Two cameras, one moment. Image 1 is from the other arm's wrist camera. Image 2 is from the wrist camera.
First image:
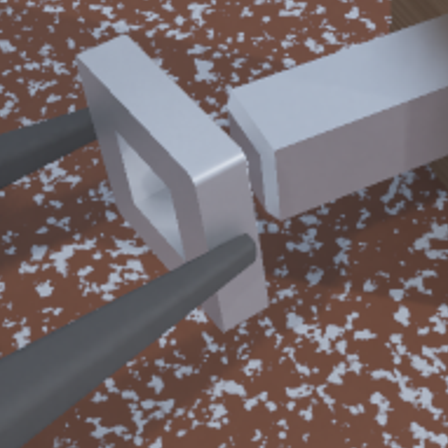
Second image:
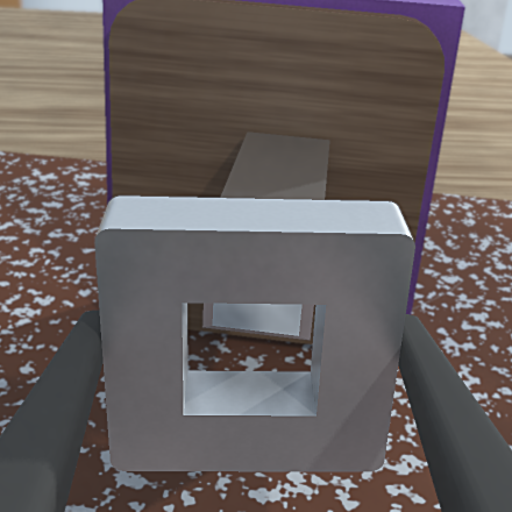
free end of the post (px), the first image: (246, 159)
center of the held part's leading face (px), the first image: (198, 172)
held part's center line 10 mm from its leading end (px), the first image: (151, 196)
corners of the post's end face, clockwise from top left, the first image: (226, 107), (260, 155), (266, 210), (233, 162)
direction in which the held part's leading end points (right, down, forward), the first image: [0.79, -0.47, 0.39]
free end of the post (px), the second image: (258, 293)
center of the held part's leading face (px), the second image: (251, 320)
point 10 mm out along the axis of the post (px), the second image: (250, 327)
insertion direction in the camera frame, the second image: [0.11, -0.40, 0.91]
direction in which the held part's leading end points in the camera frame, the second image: [-0.03, -0.43, 0.90]
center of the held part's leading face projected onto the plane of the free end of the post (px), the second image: (258, 287)
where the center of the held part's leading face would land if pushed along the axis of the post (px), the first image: (246, 154)
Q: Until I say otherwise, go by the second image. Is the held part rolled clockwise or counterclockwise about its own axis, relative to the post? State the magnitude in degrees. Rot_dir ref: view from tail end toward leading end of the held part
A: counterclockwise, 2 degrees
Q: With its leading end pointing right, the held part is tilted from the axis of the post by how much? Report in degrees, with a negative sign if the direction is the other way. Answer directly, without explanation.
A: -8
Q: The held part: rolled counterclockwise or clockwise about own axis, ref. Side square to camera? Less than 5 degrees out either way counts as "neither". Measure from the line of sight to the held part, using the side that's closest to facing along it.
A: neither
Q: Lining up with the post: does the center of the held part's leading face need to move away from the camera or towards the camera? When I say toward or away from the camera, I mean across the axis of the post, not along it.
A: away
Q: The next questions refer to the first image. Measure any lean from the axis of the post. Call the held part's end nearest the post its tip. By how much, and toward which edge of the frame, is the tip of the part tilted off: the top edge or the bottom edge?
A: 7° toward the top edge
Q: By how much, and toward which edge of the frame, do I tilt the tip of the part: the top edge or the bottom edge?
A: 7° toward the bottom edge
